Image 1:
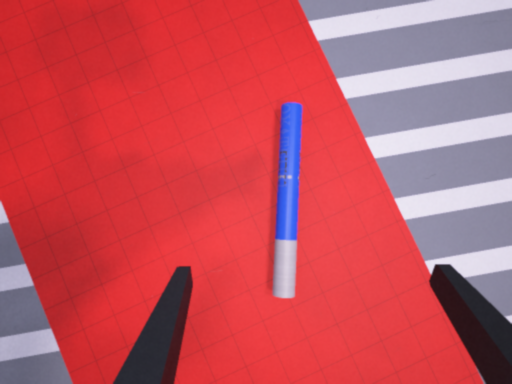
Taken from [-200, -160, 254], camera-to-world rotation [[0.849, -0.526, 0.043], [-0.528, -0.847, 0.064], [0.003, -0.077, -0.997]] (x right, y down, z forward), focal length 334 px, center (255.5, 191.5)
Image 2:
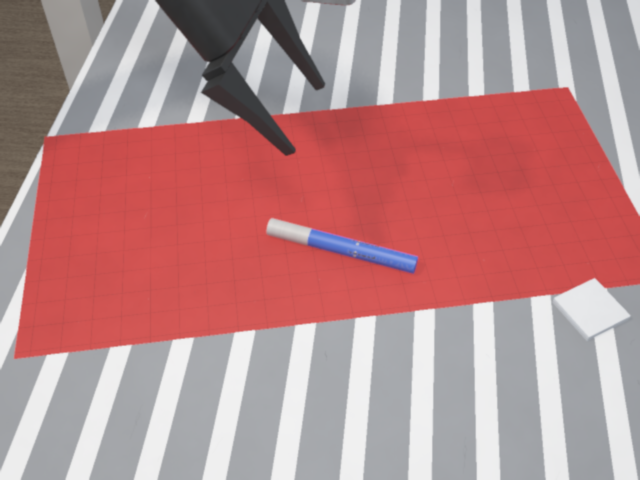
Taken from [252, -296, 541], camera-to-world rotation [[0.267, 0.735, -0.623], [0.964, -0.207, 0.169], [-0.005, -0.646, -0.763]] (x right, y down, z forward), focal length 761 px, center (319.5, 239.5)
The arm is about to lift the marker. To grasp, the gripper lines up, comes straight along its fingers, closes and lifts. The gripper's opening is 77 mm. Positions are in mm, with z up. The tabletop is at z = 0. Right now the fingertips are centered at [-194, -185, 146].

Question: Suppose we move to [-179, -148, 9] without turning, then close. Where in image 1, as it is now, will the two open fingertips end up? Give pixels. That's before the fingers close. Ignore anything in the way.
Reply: [217, 188] and [322, 188]

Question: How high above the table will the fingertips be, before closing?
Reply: 9 mm

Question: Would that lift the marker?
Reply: Yes
